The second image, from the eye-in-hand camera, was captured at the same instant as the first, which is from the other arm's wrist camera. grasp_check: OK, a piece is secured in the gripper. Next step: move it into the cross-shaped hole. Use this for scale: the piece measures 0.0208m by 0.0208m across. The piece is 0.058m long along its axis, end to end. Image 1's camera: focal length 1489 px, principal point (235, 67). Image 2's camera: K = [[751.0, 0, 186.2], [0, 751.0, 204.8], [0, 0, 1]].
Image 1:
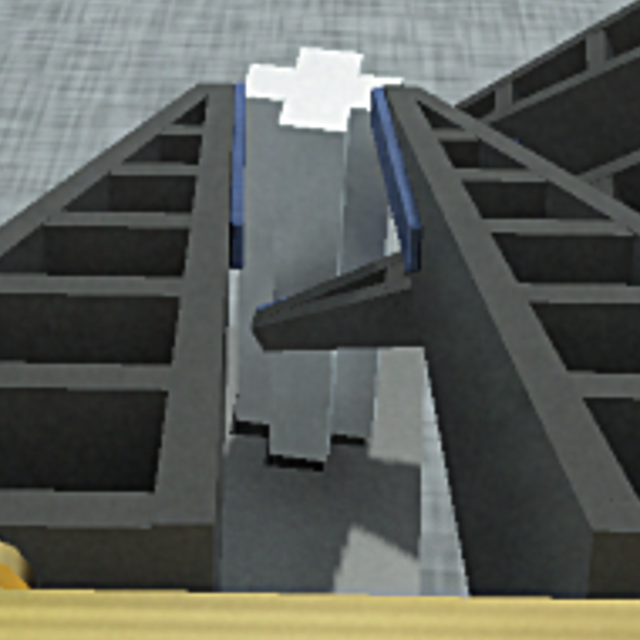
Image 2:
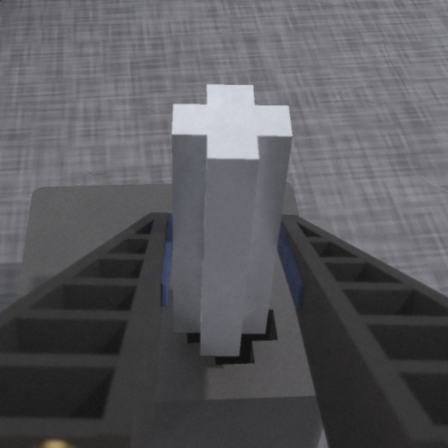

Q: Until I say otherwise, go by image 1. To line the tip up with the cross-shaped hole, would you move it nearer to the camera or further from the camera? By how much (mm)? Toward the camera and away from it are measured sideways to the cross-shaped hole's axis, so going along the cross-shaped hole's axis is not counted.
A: Further, 3.3 mm

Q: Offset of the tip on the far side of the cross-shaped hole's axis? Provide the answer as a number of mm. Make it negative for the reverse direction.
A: -3.3

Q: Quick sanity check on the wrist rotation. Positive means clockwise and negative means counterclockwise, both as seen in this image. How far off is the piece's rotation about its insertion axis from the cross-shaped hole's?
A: 4°

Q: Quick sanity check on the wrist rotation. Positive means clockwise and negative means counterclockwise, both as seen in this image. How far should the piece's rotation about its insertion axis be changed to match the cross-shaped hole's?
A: -4°

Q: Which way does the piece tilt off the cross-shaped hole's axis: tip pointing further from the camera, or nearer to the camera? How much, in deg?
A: 0°

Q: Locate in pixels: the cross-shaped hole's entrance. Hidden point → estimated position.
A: (299, 420)

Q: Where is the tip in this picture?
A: (307, 409)

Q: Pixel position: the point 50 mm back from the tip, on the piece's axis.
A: (319, 136)

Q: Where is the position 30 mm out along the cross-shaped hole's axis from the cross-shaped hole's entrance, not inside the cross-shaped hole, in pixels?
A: (305, 268)

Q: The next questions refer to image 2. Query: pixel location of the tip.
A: (218, 317)

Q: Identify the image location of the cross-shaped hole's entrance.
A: (231, 326)

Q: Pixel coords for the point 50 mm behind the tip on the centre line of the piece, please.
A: (229, 153)

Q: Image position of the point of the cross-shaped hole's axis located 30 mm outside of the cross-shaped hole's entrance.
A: (238, 240)

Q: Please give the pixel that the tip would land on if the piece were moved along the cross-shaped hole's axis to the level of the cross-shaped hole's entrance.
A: (218, 331)

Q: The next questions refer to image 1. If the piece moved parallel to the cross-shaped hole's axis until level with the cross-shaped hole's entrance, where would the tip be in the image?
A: (306, 435)
